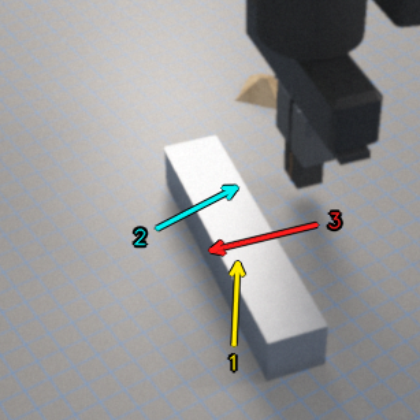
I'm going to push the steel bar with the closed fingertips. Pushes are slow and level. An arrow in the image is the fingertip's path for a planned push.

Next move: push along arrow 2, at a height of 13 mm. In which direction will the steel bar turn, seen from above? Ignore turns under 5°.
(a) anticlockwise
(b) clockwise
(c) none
b
